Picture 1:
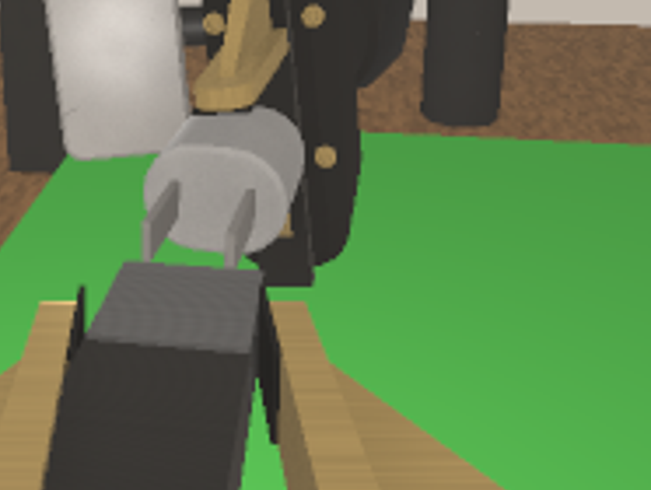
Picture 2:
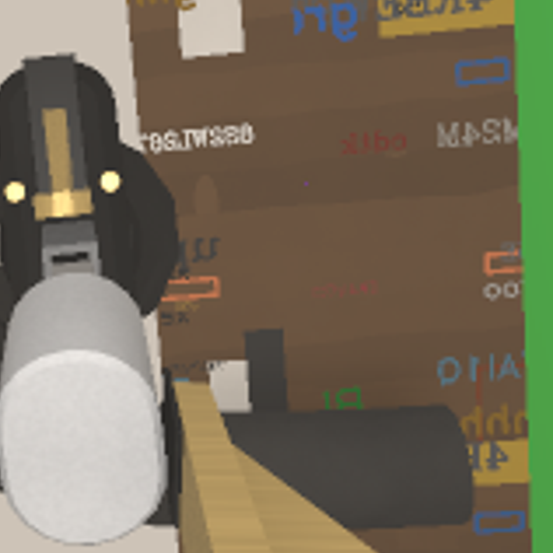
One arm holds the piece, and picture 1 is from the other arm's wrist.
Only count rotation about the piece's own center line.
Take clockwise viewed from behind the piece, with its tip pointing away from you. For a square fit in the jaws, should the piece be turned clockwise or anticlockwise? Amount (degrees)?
8 degrees clockwise
